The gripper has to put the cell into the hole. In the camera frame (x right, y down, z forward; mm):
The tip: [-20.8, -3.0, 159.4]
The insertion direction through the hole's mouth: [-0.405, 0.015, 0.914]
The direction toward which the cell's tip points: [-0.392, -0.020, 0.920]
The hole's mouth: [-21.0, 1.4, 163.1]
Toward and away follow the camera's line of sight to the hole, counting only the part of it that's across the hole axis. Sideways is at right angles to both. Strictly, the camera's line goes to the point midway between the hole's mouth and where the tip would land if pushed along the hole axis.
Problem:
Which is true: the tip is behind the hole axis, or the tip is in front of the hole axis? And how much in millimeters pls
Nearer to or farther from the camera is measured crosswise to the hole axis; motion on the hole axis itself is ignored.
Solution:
In front, 1.1 mm

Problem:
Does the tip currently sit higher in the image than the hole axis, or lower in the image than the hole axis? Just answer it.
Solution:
Higher

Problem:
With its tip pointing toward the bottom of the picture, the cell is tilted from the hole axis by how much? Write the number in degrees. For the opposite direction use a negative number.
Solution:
-1.9

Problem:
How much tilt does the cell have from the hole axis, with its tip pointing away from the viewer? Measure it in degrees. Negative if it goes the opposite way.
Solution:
+1.0
